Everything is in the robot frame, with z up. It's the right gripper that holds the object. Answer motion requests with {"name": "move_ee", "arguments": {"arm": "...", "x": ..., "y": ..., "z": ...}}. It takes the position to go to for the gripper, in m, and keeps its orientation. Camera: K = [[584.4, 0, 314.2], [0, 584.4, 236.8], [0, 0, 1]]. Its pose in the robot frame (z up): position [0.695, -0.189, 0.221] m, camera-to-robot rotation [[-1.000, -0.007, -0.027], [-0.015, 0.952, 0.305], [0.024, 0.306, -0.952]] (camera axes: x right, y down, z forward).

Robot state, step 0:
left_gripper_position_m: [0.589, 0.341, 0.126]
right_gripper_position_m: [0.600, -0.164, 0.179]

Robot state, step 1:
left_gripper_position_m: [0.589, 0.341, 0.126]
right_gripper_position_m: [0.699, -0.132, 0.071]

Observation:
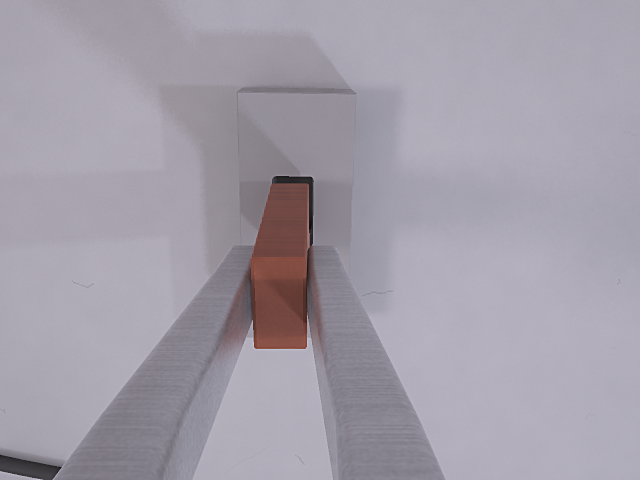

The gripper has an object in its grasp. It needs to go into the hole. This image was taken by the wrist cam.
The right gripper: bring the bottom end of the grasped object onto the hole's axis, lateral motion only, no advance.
{"name": "move_ee", "arguments": {"arm": "right", "x": 0.698, "y": -0.133, "z": 0.071}}
